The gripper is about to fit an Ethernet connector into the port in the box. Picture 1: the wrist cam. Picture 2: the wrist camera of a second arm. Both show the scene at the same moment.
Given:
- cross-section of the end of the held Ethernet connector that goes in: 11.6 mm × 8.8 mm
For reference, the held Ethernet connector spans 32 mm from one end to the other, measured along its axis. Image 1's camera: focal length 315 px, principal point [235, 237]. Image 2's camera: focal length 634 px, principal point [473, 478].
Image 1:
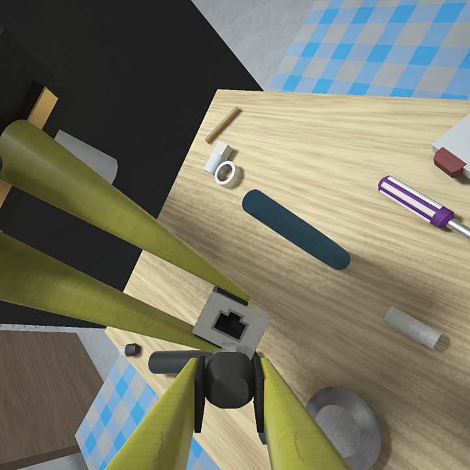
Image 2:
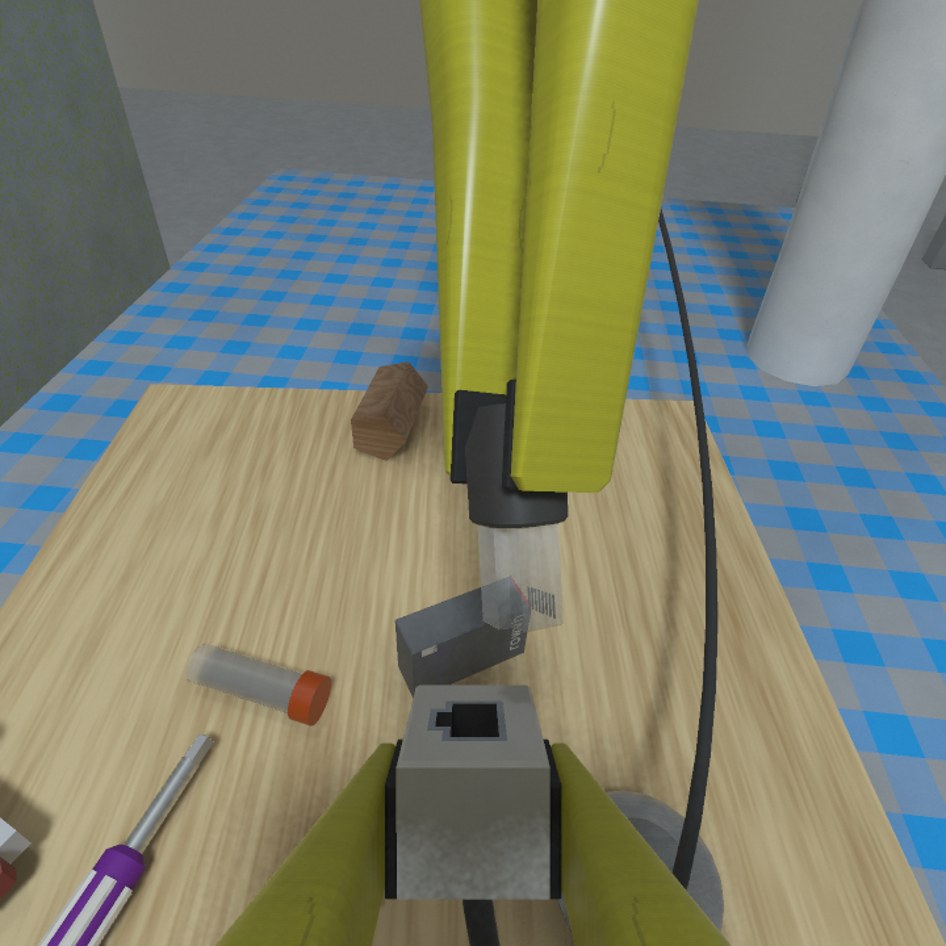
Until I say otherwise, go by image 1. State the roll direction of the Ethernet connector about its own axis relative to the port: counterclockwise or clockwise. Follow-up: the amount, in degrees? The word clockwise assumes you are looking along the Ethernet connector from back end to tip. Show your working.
Across its tip, its midline runs from [213, 357] to [244, 357]
Matched to the port, that would run from [214, 350] to [242, 364]
So it's rolled about 26° counterclockwise
=> Counterclockwise, 26°
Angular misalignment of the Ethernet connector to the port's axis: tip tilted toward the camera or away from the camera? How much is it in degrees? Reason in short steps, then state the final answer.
Tip at [228, 357]
30 mm back along its center line: [229, 389]
If it were straight, that would be at [228, 396]
The difference has a component of 6.7 px toward the camera
At about 3.63 px/mm, that's 6.7 / 3.63 = 1.8 mm
Its back end leans asin(1.8 / 30) = 3° that way, so its tip points away from the camera
=> Away, 3°
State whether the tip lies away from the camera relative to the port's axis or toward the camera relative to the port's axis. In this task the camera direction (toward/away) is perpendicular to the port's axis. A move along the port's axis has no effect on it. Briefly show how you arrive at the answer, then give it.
Image 1: tip at [228, 357], port at [229, 326]
Image 2: tip at [523, 620], port at [474, 719]
Let g be the gap along the axis, d the offset away from image 1's camera, and s the offset to the right in image 1
s ≈ -0.5 mm
In image 1 it looks 11.2 mm out along the axis: 0.25 g + 0.97 d + 0.01 s = 11.2
In image 2 it looks 14.0 mm out along the axis: 0.92 g + 0.18 d + 0.35 s = 14.0
Solving: g = 13.8 mm, d = 8.0 mm
=> Away
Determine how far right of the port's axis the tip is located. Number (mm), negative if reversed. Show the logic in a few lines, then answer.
Tip at [228, 357], port at [229, 326]
Gap along the axis ≈ 13.8 mm
Pushed straight in, it lands at [228, 345]
Its miss has a component of 1.3 px left
Scale that way ≈ 2.4 px/mm
Offset = 1.3 / 2.4 = 0.5 mm
=> -0.5
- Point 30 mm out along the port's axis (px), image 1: [230, 350]
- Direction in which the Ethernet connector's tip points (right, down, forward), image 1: [-0.03, 0.08, 1.00]
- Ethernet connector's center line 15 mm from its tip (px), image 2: [517, 521]
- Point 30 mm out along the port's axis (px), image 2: [474, 514]
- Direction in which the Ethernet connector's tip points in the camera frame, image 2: [0.06, 1.00, 0.06]
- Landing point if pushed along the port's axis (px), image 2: [522, 710]
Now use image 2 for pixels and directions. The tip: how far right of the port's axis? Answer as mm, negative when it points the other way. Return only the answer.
7.2
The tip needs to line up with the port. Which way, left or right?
Left
